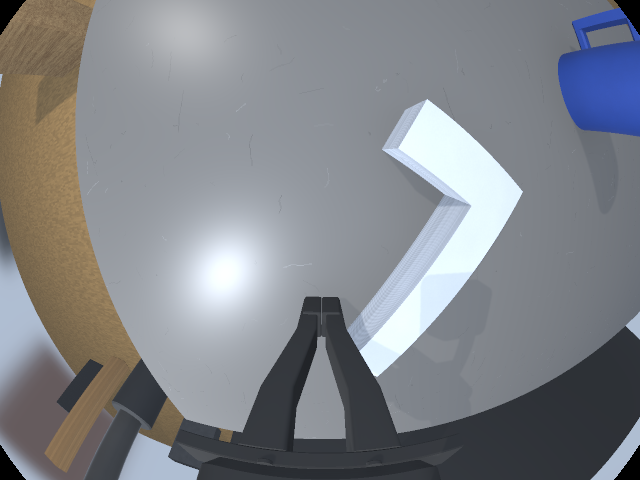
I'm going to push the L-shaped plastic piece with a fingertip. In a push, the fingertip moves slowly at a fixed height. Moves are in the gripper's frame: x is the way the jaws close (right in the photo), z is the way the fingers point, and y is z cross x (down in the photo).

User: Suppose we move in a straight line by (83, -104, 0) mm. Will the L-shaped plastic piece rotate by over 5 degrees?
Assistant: Yes

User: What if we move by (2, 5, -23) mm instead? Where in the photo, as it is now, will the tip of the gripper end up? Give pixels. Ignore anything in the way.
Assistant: (324, 340)
